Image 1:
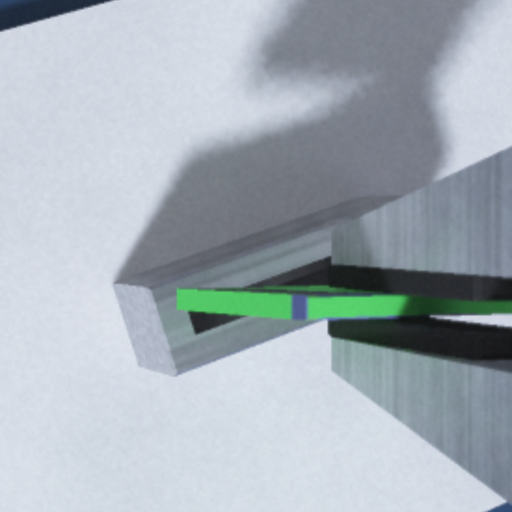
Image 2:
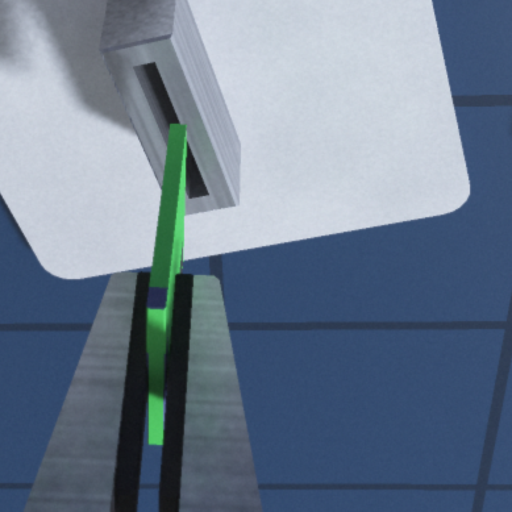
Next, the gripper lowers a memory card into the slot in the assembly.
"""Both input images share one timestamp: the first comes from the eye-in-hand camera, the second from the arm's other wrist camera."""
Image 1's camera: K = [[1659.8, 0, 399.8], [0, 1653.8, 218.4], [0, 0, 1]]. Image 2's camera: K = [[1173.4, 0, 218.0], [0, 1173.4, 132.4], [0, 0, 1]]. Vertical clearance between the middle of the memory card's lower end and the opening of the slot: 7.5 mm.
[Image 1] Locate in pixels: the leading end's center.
[285, 296]
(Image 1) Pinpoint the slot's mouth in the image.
[295, 283]
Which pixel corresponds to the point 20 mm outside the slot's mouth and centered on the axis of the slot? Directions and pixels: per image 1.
[369, 290]
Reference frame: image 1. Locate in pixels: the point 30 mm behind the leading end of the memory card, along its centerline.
[421, 304]
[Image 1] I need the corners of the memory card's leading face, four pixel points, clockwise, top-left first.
[176, 288], [388, 284], [389, 304], [176, 309]
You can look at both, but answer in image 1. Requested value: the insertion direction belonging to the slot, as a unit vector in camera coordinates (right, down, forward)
[-0.42, 0.00, 0.91]
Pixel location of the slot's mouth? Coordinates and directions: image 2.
[172, 133]
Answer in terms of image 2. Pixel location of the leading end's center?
[177, 192]
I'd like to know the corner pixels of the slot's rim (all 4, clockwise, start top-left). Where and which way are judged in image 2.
[132, 66], [155, 61], [209, 195], [189, 199]
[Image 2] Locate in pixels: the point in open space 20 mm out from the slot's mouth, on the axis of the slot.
[163, 240]
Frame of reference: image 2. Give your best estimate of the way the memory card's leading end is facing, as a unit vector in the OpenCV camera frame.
[0.05, -0.62, 0.78]
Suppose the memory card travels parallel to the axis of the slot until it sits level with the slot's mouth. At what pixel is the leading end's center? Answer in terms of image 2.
[180, 155]
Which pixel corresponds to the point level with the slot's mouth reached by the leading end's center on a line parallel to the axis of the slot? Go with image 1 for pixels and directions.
[261, 293]
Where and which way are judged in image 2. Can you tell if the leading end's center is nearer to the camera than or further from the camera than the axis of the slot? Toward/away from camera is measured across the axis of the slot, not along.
Further
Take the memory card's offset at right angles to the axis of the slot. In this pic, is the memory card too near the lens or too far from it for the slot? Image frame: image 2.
Too far
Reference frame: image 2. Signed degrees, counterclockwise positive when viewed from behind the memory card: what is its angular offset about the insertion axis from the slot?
-18
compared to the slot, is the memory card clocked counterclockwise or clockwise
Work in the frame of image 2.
clockwise
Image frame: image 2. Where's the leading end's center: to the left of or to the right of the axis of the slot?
Right
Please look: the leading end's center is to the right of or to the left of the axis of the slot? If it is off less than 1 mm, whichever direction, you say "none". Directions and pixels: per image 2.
Right
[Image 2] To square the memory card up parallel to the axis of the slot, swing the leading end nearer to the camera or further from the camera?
Nearer
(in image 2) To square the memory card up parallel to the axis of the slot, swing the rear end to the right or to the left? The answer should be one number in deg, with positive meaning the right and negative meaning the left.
+1
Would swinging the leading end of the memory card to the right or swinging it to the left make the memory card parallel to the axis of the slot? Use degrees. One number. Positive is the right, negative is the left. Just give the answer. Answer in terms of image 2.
-1
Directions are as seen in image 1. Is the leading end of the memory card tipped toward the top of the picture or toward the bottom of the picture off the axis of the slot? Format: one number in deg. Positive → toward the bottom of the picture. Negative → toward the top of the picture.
+1
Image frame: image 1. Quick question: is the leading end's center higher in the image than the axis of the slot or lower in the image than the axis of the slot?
Lower
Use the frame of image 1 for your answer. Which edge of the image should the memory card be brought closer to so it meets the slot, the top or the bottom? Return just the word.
top
